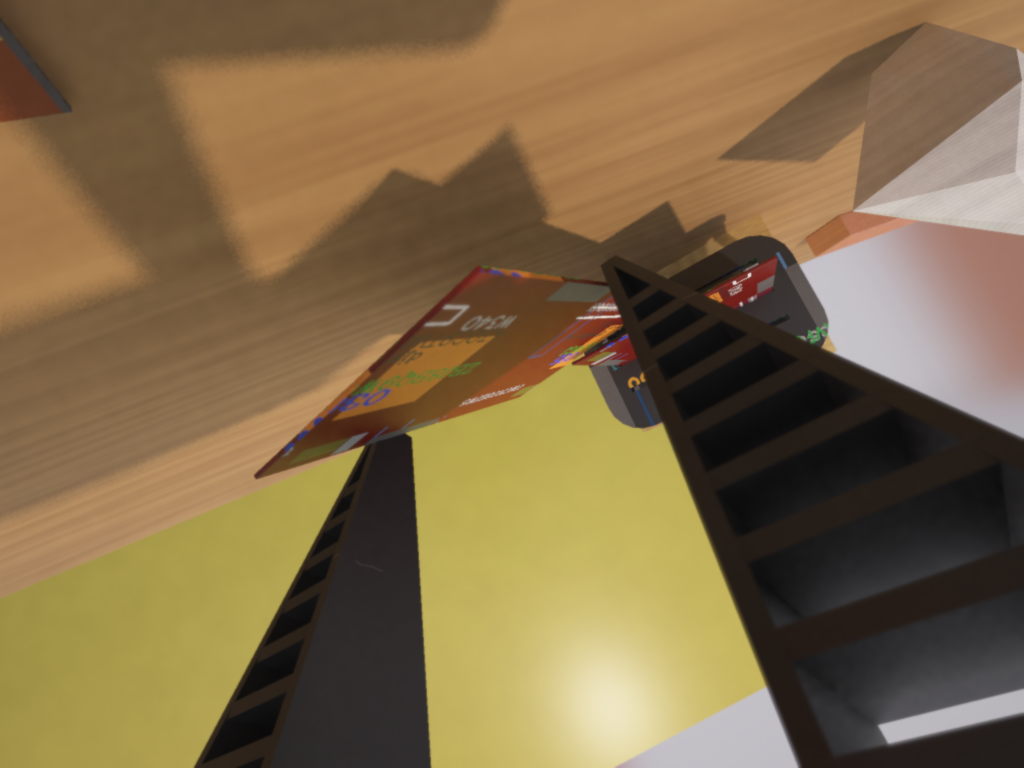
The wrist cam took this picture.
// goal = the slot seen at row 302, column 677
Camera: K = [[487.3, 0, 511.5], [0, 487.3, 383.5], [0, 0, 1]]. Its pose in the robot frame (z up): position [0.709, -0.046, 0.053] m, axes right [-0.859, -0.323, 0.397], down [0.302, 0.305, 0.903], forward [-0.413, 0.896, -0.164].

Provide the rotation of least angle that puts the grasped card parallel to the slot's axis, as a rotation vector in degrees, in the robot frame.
[2, 3, -6]
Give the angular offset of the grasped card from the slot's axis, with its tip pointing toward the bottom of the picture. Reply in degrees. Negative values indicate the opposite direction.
-5.5
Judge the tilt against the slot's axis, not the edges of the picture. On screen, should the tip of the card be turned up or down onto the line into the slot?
down
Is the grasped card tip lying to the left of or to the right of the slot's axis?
Left
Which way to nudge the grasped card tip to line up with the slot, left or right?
Right
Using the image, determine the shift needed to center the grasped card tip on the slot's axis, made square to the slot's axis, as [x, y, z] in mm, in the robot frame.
[-15.1, -18.1, -7.3]
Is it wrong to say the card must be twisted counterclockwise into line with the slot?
Yes
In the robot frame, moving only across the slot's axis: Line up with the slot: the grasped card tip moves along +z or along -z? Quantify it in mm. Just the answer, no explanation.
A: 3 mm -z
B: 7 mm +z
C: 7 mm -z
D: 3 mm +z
C
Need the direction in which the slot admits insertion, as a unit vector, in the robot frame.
[-0.77, 0.64, 0.00]
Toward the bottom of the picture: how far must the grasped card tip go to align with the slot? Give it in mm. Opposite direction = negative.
-17
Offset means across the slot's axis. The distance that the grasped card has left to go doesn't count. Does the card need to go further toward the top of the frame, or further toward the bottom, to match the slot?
Further toward the top
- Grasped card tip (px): (586, 349)
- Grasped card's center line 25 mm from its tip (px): (547, 356)
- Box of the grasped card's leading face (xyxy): [521, 293, 665, 395]
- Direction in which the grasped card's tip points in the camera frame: [0.51, -0.13, 0.85]
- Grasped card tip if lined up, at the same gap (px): (652, 283)
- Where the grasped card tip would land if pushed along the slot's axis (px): (625, 352)
